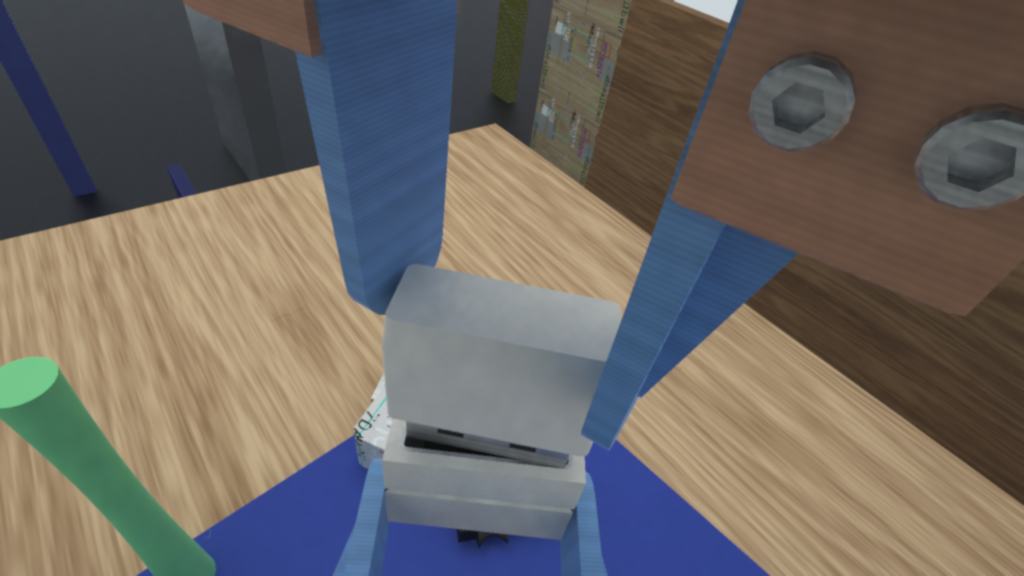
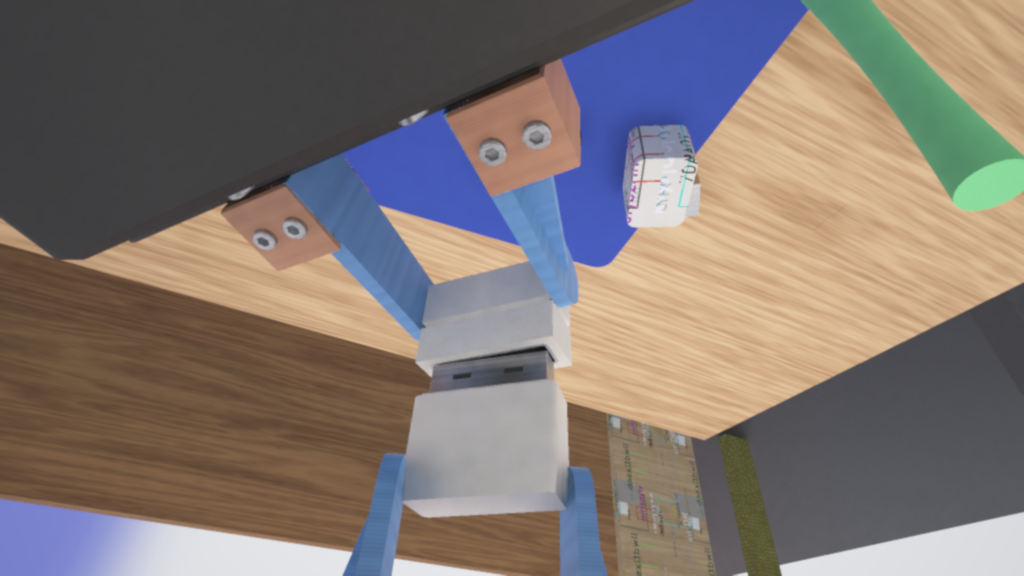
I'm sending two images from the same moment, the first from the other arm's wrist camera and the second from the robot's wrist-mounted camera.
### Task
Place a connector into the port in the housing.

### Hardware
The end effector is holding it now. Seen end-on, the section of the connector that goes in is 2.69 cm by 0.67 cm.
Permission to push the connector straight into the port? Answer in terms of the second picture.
Not yet. Roll the connector 6° counterclockwise, as seen from its rear end. Then push it straight in.
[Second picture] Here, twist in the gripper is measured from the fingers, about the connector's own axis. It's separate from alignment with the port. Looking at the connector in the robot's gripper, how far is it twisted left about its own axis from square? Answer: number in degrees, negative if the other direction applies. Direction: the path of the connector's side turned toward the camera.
+23
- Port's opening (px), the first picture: [488, 436]
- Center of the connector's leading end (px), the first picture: [488, 435]
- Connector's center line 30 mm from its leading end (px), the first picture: [507, 313]
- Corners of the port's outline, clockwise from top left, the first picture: [412, 409], [567, 427], [568, 465], [403, 446]
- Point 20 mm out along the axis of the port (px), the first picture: [500, 361]
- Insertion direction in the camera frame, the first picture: [-0.12, 0.74, 0.67]
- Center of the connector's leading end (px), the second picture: [493, 365]
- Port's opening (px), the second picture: [493, 364]
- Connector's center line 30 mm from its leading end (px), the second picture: [484, 502]
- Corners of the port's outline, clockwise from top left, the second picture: [432, 366], [544, 344], [555, 361], [447, 380]
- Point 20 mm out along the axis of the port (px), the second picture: [487, 450]
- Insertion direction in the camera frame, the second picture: [0.04, -0.78, 0.62]
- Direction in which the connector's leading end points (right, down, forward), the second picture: [0.04, -0.77, 0.63]
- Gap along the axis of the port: 0.2 mm
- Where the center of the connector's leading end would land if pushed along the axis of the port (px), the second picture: [493, 364]
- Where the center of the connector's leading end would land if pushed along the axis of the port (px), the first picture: [488, 436]
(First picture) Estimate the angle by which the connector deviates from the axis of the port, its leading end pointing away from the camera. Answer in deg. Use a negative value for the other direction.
+1
